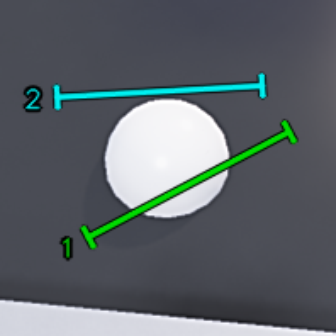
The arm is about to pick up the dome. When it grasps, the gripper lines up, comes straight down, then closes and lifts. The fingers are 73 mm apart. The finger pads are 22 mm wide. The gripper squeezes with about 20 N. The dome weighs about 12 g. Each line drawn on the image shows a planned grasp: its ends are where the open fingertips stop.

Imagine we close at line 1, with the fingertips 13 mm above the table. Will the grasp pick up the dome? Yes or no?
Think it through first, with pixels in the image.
Open fingertips: (88, 237) and (289, 131)
Way in: clear.
The fingers overlap it by 7 mm from their tips.
They meet a corner or a slope.
That's too steep for friction to hold.
Answer: No
